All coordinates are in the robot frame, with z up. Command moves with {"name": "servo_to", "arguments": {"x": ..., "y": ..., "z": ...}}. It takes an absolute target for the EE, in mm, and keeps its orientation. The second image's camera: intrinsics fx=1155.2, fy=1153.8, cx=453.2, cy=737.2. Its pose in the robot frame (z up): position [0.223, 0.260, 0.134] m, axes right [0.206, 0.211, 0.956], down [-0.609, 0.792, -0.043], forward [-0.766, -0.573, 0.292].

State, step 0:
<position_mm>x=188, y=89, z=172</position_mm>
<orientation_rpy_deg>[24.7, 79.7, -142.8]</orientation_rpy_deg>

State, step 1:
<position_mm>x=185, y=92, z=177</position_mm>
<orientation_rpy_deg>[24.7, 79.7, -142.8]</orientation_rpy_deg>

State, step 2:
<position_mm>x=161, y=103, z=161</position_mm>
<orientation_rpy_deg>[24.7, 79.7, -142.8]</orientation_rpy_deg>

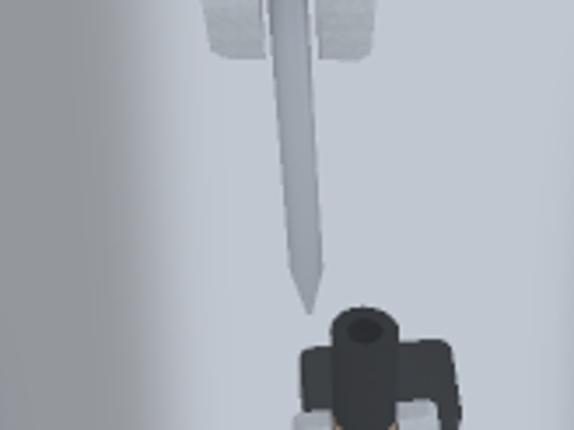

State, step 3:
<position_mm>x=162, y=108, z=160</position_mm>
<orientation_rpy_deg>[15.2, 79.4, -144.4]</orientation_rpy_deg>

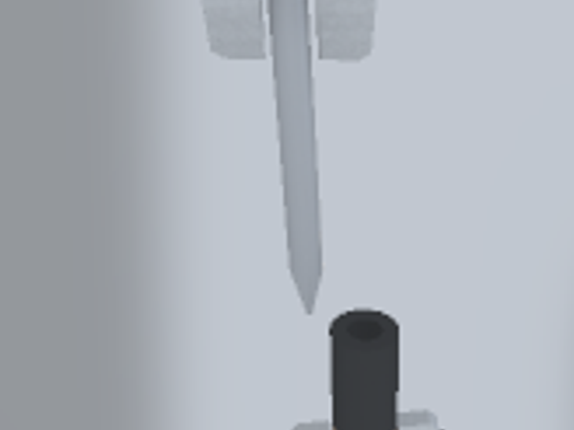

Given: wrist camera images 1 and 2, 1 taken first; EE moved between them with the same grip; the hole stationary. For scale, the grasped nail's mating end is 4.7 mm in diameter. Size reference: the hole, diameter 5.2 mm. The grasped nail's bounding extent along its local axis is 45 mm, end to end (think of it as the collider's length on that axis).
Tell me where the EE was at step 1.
x=185, y=92, z=177
